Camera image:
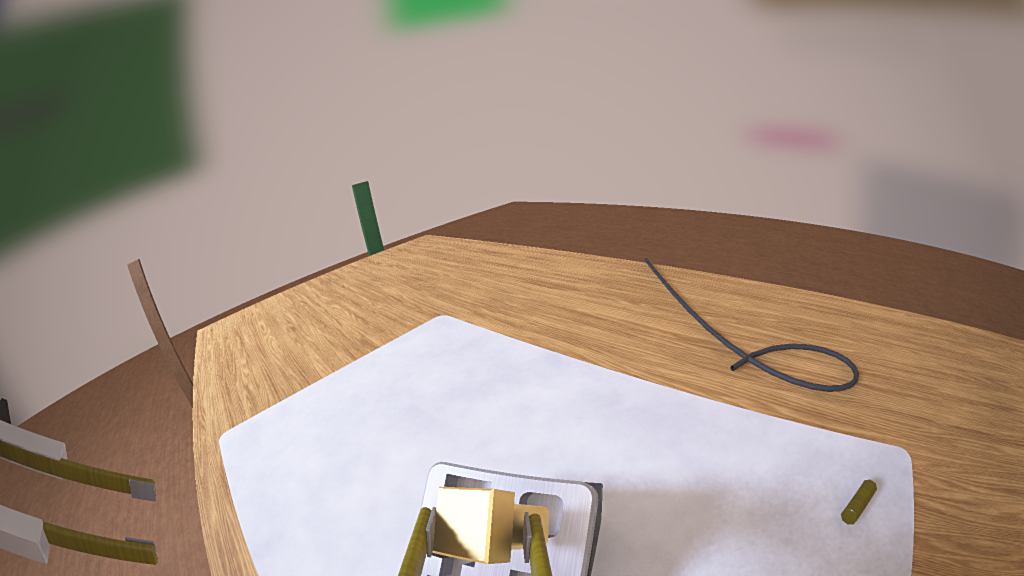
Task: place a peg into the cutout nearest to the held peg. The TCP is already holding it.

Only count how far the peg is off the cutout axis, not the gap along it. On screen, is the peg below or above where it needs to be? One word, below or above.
below

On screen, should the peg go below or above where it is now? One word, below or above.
above

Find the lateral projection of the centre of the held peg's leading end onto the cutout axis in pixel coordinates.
(532, 515)

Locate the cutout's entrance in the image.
(539, 514)

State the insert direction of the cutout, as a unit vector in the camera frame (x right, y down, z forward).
[0.28, 0.54, 0.79]

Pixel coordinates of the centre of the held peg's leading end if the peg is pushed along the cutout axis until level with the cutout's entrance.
(537, 525)

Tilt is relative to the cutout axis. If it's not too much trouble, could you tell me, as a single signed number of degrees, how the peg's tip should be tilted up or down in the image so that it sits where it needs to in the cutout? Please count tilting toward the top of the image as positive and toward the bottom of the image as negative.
+3°

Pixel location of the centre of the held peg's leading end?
(530, 526)

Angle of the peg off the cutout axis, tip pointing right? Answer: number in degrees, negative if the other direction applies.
20

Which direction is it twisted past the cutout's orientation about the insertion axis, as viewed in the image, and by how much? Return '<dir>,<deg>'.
counterclockwise,7

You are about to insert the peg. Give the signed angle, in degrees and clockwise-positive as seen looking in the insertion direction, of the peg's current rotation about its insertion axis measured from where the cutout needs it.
-7°
